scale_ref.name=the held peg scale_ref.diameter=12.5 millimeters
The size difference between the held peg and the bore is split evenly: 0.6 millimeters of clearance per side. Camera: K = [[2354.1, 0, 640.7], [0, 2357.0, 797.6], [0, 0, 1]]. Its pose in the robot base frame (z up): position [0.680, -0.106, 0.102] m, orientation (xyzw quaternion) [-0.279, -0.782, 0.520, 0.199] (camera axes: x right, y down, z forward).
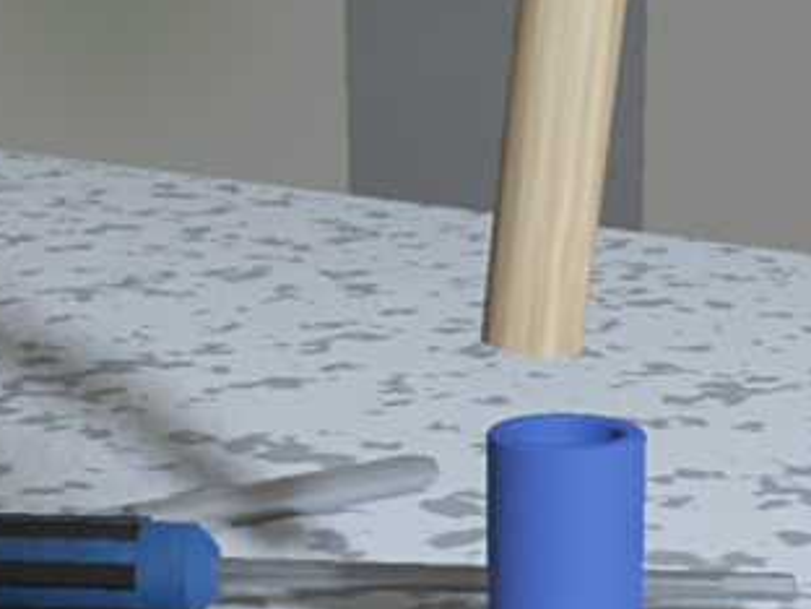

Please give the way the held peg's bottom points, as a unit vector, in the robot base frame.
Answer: [0.08, -0.08, -0.99]
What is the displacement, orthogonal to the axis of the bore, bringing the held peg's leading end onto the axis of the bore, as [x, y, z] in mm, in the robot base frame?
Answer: [2.0, 9.7, 0.0]
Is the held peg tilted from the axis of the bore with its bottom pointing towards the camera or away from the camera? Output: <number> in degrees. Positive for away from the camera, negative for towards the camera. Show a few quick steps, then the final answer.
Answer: If it were straight, the held peg would be seen about 79° from end-on
It's seen about 78° from end-on
Its rear end leans 79 - 78 = 1° towards the camera, so its bottom points away from the camera
Answer: 1
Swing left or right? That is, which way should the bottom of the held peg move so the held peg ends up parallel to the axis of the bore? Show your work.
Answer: Bottom at [530, 344]
30 mm back along its center line: [559, 92]
If it were straight, that would be at [531, 89]
The difference has a component of 28.3 px right
At about 8.52 px/mm, that's 28.3 / 8.52 = 3.3 mm
Its rear end leans asin(3.3 / 30) = 6° that way, so its bottom points left
Answer: right
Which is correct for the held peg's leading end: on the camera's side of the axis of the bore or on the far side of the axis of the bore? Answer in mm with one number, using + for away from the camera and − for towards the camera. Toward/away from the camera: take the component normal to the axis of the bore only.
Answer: 8.9
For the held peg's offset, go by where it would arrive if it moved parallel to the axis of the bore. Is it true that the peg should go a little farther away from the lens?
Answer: No
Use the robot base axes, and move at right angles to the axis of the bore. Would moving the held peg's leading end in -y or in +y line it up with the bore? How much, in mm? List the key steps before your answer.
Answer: Move right ≈ 4.4 mm, along [-0.79, 0.62, 0.00]
Move away from the camera ≈ -8.9 mm, along [-0.62, -0.79, 0.00]
y: 4.4 × 0.62 + -8.9 × -0.79 = 9.8 mm
Answer: 9.8 mm +y
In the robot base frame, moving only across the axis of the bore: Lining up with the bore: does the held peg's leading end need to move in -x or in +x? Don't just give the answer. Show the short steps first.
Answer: Move right ≈ 4.4 mm, along [-0.79, 0.62, 0.00]
Move away from the camera ≈ -8.9 mm, along [-0.62, -0.79, 0.00]
x: 4.4 × -0.79 + -8.9 × -0.62 = 2.0 mm
Answer: +x
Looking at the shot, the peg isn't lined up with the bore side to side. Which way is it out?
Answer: Left
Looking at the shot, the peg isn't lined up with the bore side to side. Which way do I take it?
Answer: Right
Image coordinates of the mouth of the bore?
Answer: [566, 430]
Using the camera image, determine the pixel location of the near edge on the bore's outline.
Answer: [566, 444]
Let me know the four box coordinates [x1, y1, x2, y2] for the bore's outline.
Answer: [509, 417, 623, 444]
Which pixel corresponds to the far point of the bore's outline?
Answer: [566, 417]
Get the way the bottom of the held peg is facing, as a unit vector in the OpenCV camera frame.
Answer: [-0.13, 0.91, 0.39]
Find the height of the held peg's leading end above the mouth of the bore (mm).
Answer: 8.5
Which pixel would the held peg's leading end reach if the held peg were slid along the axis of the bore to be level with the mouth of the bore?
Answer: [530, 413]
